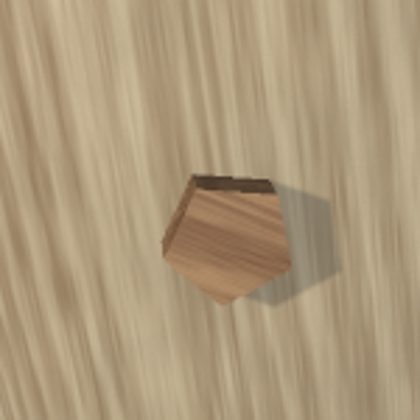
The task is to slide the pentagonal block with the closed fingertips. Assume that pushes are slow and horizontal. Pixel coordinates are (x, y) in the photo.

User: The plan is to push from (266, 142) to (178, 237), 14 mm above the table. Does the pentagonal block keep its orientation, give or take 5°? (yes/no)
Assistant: no
